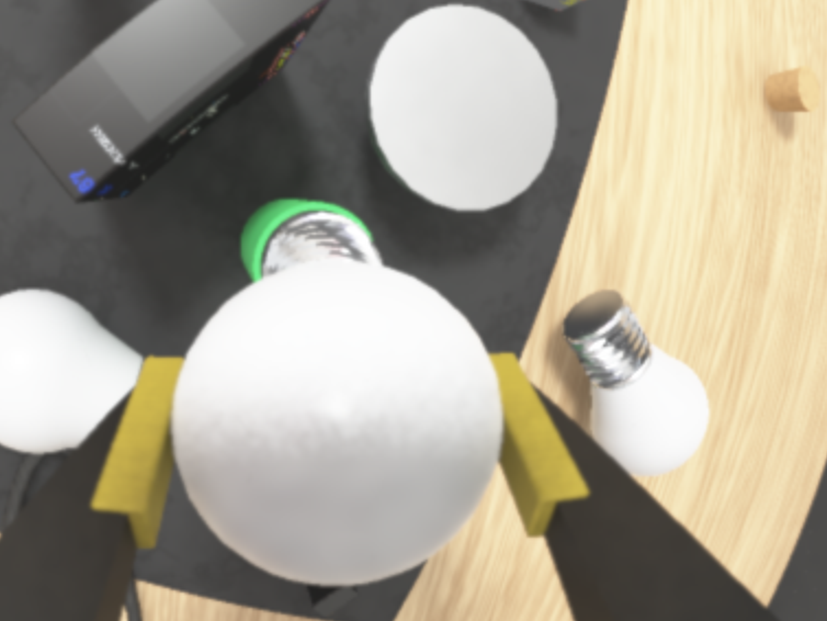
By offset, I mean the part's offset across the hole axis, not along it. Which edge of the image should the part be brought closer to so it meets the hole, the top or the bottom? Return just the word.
bottom

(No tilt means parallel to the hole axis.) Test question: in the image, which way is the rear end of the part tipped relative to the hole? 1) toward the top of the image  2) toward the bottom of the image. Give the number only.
2

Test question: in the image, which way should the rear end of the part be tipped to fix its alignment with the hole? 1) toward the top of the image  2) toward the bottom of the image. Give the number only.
1

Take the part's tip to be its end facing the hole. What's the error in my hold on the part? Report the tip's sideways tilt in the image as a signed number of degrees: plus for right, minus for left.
8°

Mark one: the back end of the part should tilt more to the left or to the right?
right
